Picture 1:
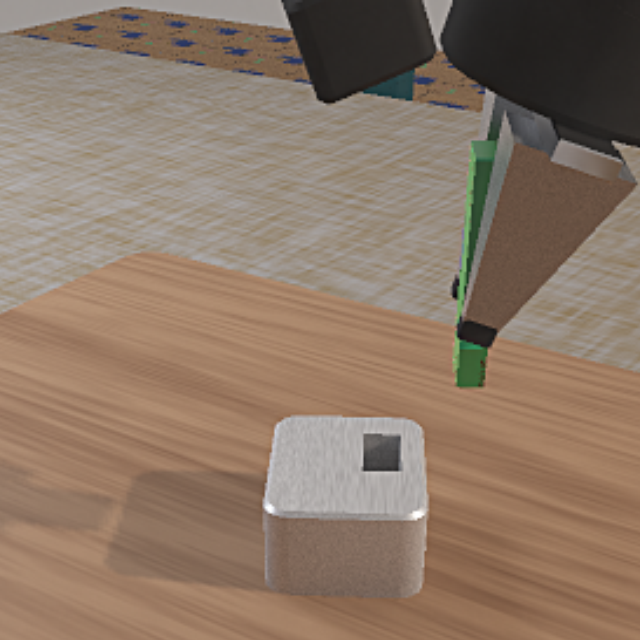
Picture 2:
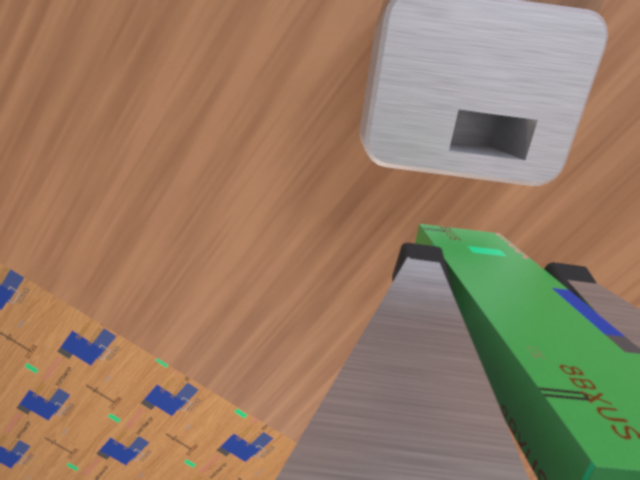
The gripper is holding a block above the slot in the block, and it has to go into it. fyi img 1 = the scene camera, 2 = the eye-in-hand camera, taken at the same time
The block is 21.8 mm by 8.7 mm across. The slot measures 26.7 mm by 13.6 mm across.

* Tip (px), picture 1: [467, 374]
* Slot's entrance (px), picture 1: [382, 452]
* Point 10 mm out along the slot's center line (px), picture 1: [383, 427]
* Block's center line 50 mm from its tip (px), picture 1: [481, 219]
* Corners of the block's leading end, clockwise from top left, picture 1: [452, 360], [479, 361], [483, 388], [456, 387]
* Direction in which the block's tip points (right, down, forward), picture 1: [0.00, 0.84, 0.54]
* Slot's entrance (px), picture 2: [492, 135]
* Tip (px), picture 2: [455, 243]
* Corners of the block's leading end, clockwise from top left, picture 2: [419, 223], [499, 233], [490, 263], [412, 254]
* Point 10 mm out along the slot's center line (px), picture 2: [504, 139]
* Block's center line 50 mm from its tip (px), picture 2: [564, 369]
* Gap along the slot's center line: 39.9 mm
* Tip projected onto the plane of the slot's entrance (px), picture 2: [424, 203]
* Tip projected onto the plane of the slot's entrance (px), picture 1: [458, 479]

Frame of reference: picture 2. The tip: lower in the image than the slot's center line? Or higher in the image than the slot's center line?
Lower

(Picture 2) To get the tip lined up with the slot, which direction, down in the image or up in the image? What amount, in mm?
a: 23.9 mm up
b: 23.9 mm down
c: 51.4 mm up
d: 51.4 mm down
a

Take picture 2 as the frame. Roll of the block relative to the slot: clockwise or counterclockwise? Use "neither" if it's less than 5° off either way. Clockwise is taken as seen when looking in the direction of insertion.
neither

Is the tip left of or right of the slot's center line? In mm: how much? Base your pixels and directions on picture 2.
Left, 20.5 mm

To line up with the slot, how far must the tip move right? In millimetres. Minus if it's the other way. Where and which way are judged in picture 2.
20.5

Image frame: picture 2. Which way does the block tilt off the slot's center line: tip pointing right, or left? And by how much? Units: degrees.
Left, 3°

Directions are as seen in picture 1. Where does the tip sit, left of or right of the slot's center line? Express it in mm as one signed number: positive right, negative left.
27.2

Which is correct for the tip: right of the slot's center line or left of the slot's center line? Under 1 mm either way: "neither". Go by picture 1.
Right
